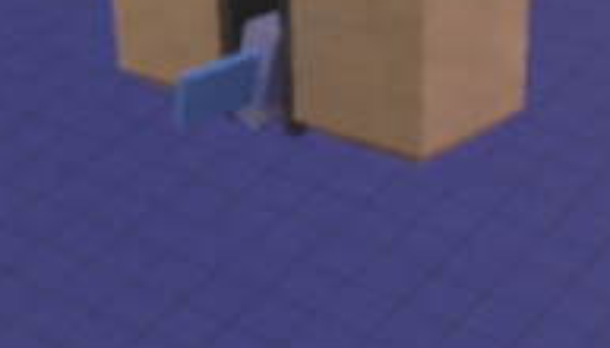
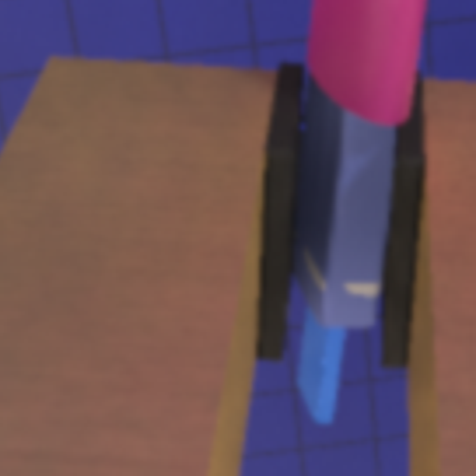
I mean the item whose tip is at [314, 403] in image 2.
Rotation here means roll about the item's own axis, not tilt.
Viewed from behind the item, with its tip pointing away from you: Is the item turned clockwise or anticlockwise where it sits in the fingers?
anticlockwise
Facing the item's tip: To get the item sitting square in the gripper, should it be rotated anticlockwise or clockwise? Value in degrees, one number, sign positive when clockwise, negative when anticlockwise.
-16
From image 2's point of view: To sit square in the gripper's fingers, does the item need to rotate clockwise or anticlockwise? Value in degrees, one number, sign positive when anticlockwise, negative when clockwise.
-16
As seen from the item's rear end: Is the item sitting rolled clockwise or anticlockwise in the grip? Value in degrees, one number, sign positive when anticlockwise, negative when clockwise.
16
